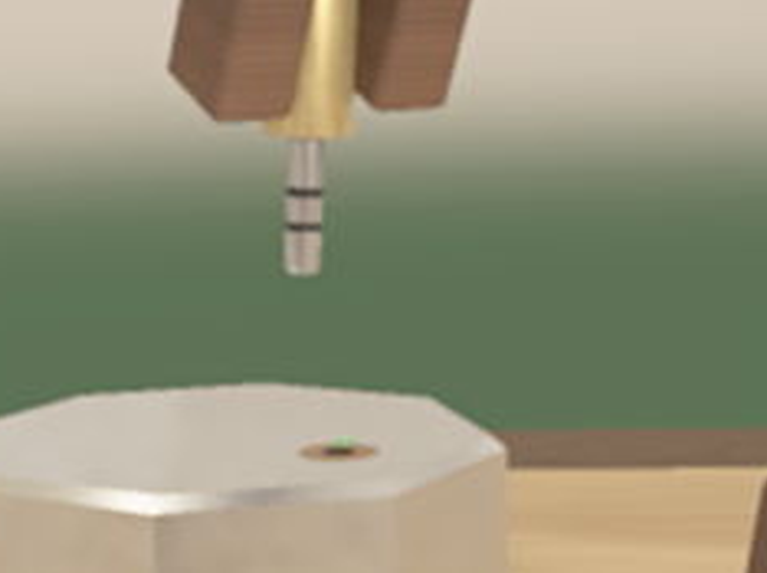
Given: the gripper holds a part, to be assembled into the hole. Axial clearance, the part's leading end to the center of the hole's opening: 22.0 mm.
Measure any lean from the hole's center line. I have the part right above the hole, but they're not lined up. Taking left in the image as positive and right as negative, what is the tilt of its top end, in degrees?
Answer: -4°

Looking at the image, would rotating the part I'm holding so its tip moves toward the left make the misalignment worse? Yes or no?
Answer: Yes

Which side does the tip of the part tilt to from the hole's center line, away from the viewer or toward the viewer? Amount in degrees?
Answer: 2° away

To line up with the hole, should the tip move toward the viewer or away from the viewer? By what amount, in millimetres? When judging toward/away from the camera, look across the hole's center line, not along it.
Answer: 16.5 mm away

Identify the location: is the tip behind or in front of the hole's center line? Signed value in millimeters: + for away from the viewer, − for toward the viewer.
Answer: -16.5

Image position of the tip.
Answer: (301, 271)

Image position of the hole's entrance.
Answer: (339, 452)

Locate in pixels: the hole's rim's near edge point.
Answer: (339, 456)

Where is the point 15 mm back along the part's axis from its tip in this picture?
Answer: (307, 122)

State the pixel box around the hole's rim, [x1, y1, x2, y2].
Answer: [321, 448, 356, 456]

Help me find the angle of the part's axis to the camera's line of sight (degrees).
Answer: 80

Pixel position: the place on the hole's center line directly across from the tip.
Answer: (332, 251)

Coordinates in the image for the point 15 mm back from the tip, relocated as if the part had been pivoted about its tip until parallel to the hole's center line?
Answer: (297, 122)

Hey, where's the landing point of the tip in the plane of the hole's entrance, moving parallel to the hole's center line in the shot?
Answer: (308, 487)
